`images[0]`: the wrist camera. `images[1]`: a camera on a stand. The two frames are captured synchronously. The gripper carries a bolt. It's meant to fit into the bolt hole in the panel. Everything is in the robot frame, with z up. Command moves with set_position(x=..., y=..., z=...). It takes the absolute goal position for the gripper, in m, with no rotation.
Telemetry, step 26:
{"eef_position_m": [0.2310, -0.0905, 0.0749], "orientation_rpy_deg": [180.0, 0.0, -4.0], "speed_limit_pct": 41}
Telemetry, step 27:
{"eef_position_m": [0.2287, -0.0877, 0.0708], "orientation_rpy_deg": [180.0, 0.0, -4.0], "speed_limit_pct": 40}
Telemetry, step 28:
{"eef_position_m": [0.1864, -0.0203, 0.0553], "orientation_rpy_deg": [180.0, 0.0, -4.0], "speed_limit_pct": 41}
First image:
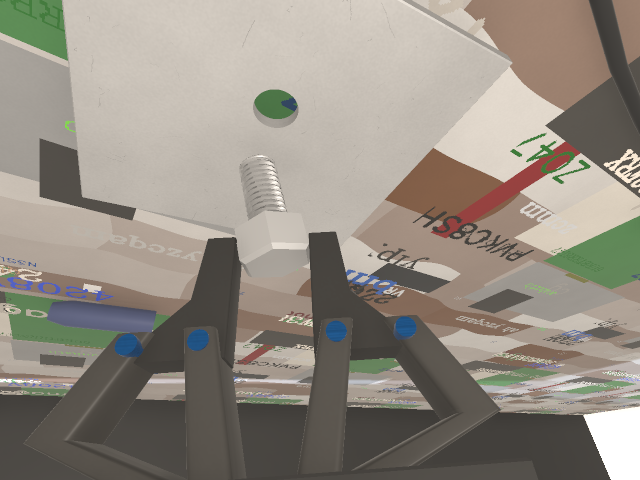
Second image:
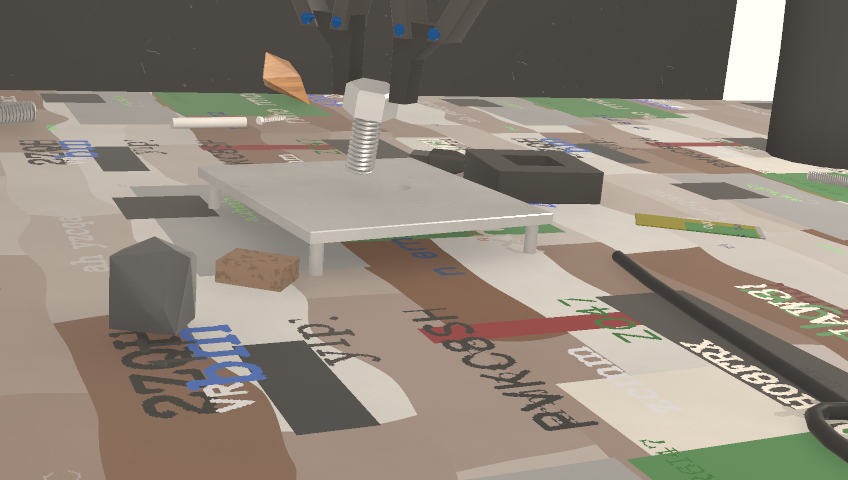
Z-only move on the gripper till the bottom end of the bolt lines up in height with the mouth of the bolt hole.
set_position(x=0.1864, y=-0.0203, z=0.0472)
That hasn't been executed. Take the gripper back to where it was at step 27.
set_position(x=0.2287, y=-0.0877, z=0.0708)
